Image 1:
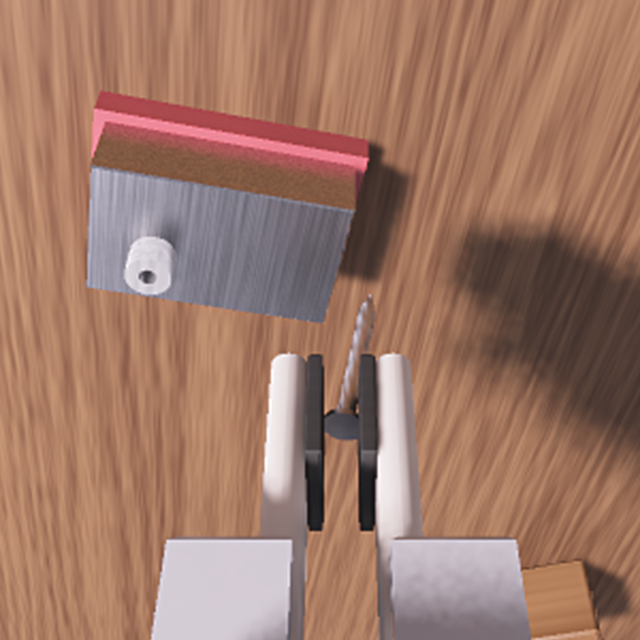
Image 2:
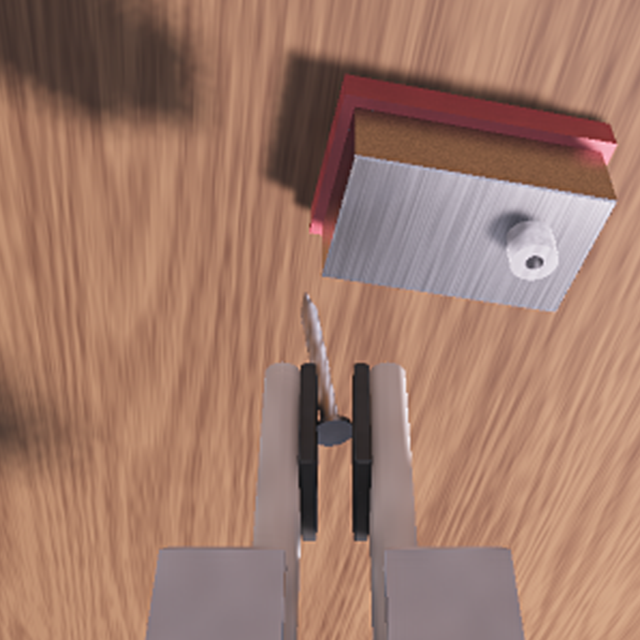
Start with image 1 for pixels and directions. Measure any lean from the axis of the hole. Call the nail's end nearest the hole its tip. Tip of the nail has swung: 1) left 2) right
2
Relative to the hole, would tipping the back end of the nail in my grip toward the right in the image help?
Yes
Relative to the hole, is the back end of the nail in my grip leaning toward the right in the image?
No
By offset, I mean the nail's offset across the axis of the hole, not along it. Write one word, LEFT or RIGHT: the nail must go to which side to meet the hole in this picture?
LEFT
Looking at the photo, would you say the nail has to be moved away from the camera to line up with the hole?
Yes
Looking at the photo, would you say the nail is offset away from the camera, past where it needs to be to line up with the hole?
No
